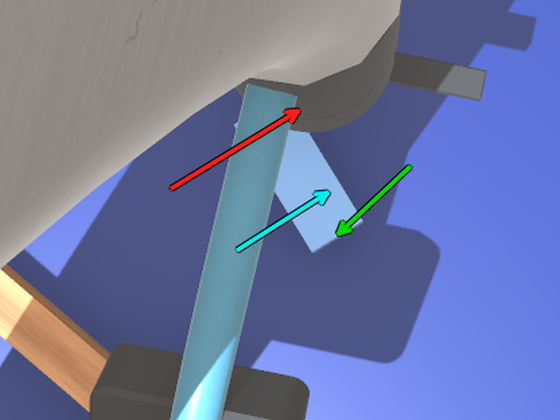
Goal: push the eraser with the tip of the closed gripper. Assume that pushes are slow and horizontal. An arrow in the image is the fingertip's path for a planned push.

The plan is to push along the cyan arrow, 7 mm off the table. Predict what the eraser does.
It slides, and turns counterclockwise by about 45° (seen from above).
